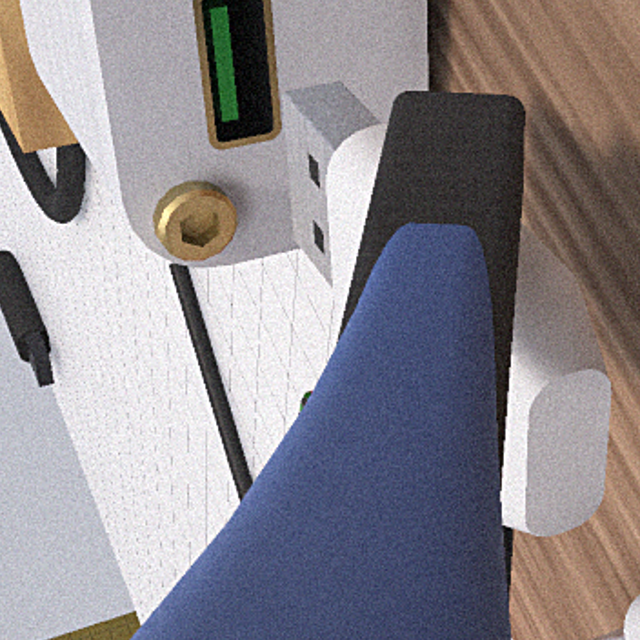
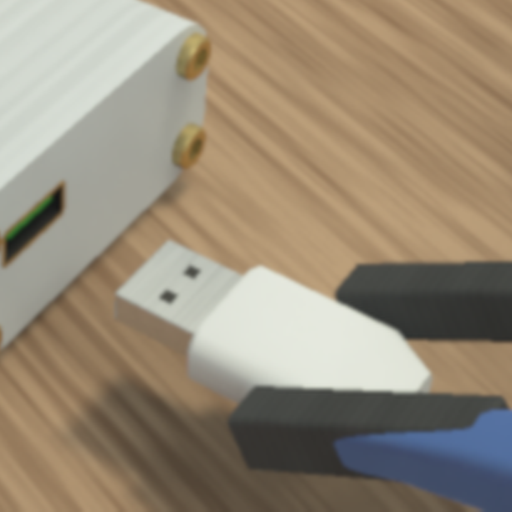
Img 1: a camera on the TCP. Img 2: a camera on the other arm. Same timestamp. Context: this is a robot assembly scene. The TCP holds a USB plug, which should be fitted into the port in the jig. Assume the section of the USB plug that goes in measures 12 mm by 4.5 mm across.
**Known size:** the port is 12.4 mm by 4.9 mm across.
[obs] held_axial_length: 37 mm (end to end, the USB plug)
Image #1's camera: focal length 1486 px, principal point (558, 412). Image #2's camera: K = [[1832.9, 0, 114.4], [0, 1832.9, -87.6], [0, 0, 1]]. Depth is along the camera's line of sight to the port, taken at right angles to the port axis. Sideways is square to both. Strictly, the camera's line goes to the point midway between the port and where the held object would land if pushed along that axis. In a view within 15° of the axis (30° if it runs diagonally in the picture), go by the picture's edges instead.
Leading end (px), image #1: (316, 161)
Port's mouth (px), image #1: (238, 67)
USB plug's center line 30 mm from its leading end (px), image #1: (508, 386)
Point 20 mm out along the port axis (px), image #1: (333, 179)
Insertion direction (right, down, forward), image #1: [-0.48, -0.55, 0.68]
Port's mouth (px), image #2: (34, 223)
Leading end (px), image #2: (141, 278)
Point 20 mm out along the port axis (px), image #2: (163, 288)
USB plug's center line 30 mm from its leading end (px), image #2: (354, 385)
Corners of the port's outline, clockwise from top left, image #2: (4, 236), (62, 183), (62, 211), (4, 265)
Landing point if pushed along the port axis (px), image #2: (33, 224)
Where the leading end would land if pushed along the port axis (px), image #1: (239, 69)
